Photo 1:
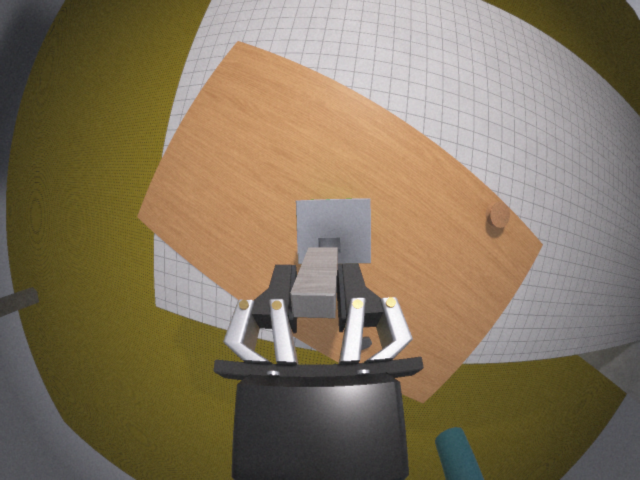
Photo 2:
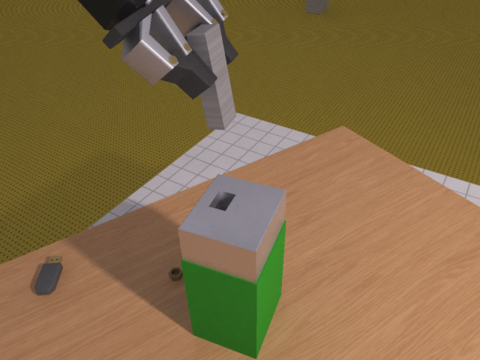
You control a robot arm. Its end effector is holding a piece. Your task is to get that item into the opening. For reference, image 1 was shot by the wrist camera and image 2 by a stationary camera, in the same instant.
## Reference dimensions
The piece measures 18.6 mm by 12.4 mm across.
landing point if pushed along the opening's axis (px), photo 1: (329, 241)

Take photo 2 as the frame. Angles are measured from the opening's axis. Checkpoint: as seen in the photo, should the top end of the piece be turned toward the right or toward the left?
right
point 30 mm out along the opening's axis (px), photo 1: (327, 251)
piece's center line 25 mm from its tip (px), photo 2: (215, 88)

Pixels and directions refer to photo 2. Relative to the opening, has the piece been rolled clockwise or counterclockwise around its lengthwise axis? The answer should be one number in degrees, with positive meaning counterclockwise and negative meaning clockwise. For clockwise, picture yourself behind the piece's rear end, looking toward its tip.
-1
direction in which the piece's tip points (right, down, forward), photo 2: [0.15, 0.81, 0.56]
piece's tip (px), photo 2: (222, 123)
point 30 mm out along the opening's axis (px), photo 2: (220, 169)

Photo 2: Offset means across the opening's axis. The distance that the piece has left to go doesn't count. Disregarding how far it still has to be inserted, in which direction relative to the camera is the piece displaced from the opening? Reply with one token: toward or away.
toward

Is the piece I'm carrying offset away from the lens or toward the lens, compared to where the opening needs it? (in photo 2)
It's offset toward the lens.
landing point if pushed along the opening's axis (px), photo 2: (226, 201)
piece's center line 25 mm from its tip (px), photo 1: (320, 271)
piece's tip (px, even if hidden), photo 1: (323, 256)
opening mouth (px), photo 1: (329, 245)
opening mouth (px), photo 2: (222, 200)

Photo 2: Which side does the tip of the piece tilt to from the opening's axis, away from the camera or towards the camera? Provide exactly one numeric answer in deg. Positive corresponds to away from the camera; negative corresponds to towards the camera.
-3

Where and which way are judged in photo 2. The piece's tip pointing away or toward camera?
toward

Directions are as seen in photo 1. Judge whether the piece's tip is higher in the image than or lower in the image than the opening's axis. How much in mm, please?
4 mm higher

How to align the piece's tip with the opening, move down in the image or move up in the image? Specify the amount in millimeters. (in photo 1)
4 mm down
